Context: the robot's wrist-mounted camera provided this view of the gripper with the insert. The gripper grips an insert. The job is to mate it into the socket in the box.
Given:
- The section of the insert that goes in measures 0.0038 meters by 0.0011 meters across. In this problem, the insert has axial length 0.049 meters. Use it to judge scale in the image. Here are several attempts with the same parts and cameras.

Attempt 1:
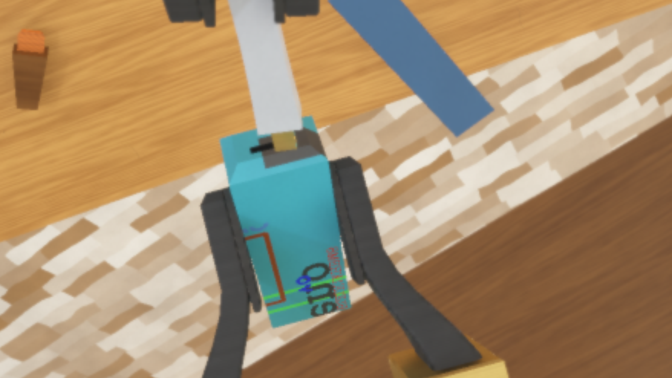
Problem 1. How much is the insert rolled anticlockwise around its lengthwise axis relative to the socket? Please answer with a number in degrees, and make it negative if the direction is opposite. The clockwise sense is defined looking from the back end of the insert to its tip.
-10
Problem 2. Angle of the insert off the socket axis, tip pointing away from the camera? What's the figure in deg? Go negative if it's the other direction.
1
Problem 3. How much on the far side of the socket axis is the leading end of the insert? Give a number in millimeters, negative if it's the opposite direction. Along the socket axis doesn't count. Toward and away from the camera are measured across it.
-3.7
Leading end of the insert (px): (286, 148)

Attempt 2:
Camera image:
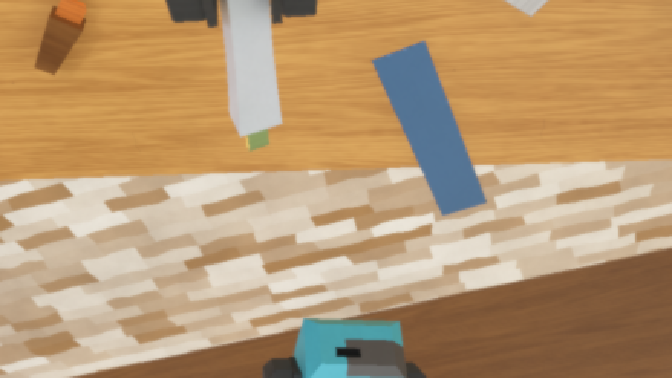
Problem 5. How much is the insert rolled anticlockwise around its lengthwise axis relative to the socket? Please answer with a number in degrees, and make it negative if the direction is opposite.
20
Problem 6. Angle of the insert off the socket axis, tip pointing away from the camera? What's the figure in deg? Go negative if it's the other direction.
2
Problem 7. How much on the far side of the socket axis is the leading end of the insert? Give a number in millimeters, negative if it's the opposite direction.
21.4
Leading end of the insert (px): (258, 146)

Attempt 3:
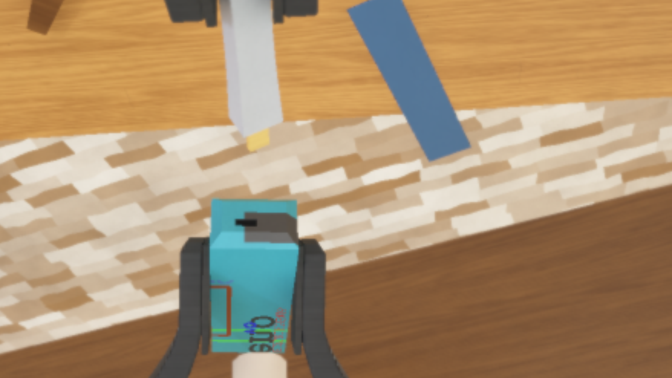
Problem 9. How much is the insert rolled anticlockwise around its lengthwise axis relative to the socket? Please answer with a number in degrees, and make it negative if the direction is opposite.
27
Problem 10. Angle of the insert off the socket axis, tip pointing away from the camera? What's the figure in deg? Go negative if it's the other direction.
-2
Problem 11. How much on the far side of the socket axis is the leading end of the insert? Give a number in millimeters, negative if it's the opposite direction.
-2.1
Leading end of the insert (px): (258, 146)

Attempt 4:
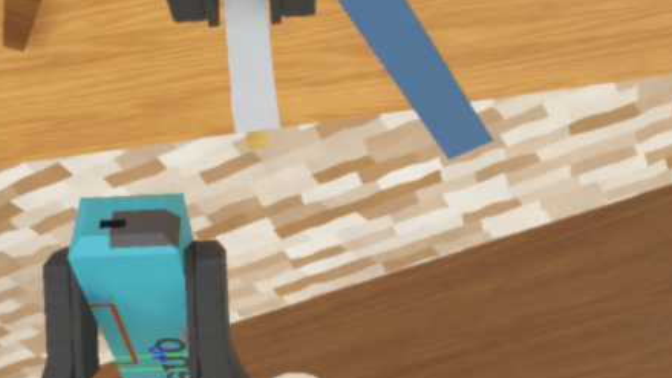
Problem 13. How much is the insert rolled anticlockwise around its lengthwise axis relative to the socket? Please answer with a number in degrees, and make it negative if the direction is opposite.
8
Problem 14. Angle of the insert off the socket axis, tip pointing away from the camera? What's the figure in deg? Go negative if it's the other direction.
0
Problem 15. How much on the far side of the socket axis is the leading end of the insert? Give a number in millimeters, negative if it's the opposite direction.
8.0
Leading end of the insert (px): (258, 146)

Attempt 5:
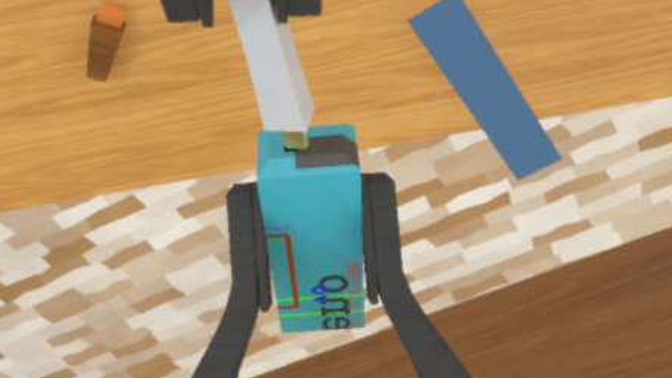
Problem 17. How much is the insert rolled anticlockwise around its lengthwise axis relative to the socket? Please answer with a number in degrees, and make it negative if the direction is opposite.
-17
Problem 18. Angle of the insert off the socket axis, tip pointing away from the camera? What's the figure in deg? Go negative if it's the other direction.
3
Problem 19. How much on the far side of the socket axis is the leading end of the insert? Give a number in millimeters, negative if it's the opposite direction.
-1.5
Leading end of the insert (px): (297, 146)

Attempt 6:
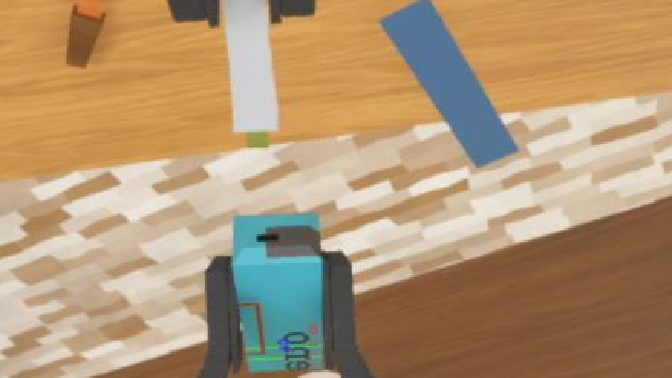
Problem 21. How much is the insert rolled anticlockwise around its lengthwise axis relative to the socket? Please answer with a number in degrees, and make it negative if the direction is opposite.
0
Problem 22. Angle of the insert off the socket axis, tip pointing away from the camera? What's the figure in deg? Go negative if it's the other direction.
0
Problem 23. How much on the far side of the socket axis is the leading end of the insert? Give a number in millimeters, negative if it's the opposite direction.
0.0
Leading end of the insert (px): (258, 146)
